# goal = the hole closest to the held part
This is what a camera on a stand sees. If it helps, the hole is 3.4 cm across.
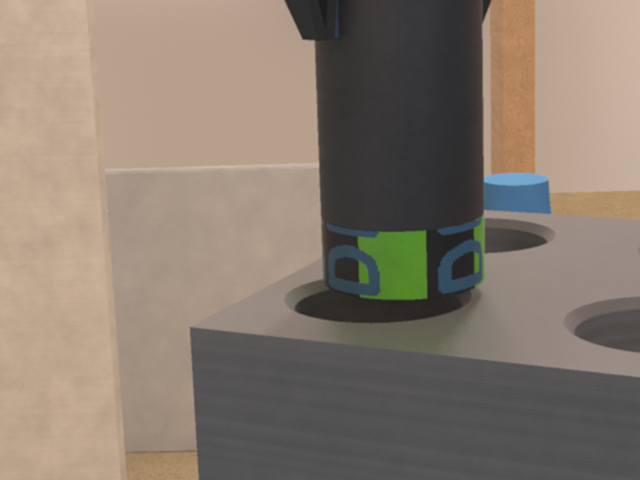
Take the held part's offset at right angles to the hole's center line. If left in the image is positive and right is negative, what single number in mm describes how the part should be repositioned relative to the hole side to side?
+5.3 mm
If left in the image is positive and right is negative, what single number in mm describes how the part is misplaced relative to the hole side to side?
-5.3 mm
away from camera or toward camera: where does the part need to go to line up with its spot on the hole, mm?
toward camera, 3.9 mm
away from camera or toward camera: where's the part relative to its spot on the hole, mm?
away from camera, 3.9 mm
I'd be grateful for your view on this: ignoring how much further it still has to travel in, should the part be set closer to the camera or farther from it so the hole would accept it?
closer
